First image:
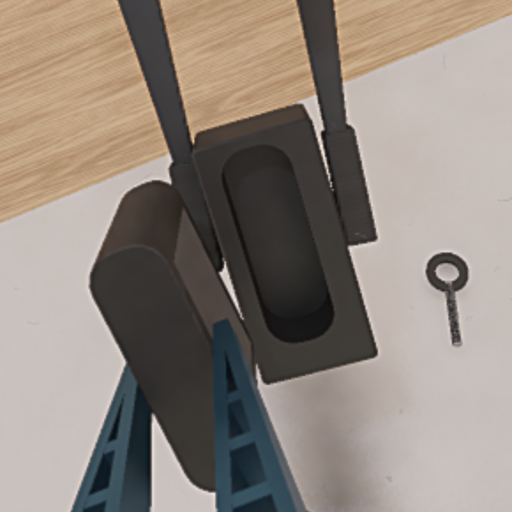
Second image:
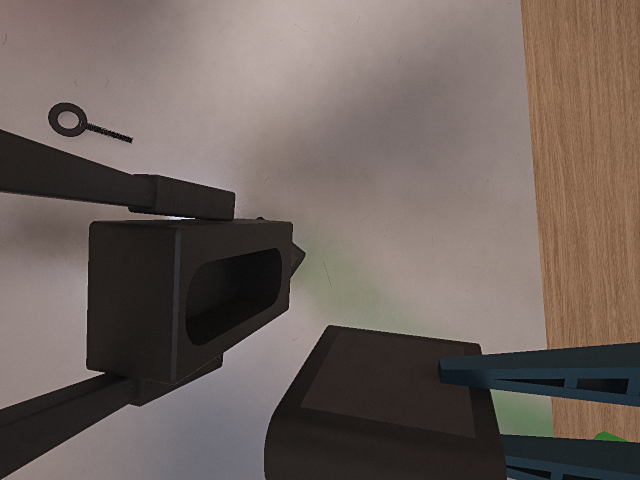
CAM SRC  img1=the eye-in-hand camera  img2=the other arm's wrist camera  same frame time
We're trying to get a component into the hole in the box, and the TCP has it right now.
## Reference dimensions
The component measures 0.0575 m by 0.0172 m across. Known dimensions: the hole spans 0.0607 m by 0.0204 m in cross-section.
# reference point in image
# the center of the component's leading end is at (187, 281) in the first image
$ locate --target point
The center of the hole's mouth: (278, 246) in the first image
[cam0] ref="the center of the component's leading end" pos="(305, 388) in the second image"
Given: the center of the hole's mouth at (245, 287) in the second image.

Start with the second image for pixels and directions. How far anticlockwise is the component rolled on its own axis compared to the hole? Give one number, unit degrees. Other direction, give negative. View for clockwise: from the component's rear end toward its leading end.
8
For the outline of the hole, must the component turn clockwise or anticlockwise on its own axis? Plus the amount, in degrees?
8 deg clockwise
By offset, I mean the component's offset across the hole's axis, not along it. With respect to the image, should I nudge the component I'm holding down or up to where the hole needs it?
up
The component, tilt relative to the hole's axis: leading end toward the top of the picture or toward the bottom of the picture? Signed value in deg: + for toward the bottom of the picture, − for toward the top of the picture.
0
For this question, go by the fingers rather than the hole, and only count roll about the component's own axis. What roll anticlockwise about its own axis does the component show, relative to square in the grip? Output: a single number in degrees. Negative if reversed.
0
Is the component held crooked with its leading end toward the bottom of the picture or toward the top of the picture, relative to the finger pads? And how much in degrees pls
0 deg
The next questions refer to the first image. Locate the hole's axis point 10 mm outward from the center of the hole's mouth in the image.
(281, 259)
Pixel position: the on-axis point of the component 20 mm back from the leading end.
(183, 315)
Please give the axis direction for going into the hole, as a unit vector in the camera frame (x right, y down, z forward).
[0.05, -0.18, 0.98]
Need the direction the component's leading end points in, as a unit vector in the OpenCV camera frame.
[0.05, -0.18, 0.98]
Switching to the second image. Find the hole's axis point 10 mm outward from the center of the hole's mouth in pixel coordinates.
(276, 291)
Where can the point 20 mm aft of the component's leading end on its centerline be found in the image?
(378, 400)
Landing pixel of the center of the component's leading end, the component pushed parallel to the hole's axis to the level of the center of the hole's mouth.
(233, 376)
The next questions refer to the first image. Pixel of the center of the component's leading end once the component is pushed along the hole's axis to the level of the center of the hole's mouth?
(191, 250)
